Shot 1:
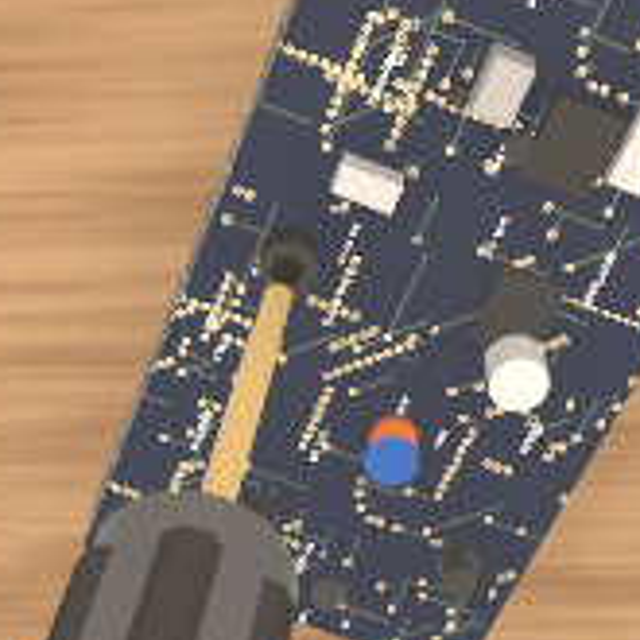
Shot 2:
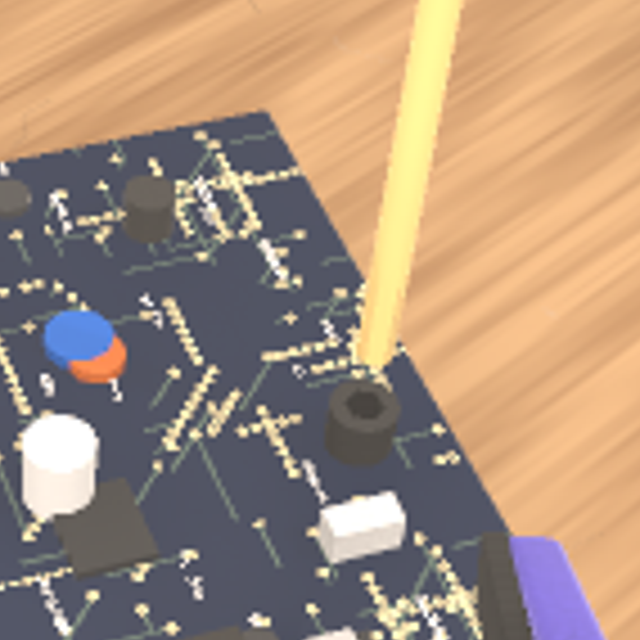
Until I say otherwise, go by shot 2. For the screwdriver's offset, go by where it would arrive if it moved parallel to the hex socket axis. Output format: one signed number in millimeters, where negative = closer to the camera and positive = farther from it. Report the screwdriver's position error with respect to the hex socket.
1.2

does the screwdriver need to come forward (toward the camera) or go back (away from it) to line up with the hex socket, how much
forward, 1.2 mm

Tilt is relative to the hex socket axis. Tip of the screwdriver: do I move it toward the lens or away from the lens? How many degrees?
Away from the lens, 8°

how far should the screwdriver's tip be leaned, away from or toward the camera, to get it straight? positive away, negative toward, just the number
+8°
